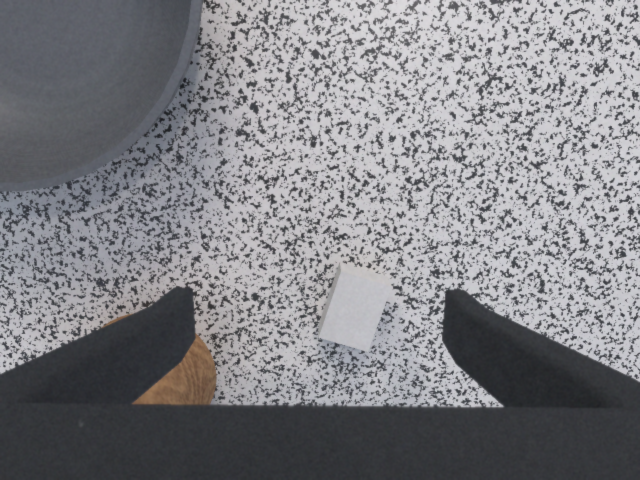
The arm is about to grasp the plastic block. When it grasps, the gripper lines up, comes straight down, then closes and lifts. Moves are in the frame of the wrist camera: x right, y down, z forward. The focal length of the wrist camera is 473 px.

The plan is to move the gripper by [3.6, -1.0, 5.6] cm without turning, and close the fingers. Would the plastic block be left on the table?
Yes

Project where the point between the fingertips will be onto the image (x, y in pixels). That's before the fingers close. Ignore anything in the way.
[402, 271]

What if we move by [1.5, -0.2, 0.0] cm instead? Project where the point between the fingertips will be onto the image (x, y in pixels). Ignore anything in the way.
[366, 307]

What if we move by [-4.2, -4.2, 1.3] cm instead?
[197, 187]

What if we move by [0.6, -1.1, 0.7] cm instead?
[337, 280]

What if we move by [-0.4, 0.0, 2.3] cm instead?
[309, 305]
